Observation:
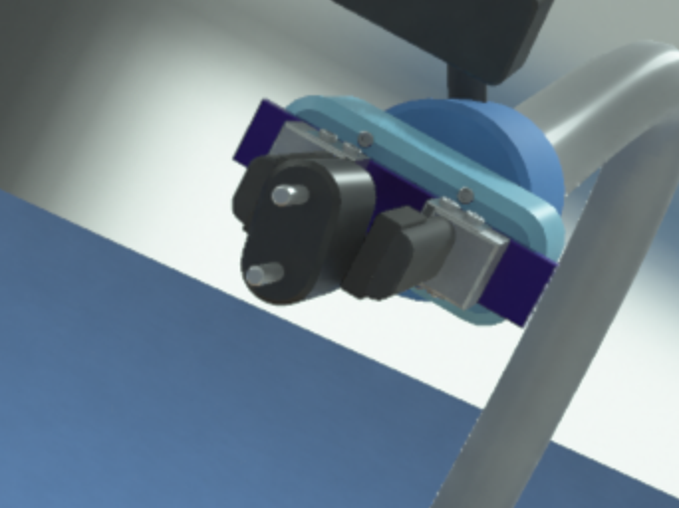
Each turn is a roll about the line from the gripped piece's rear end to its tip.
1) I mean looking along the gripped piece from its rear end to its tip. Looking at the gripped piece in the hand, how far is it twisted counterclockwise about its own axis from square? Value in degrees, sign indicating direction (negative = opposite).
-10.2
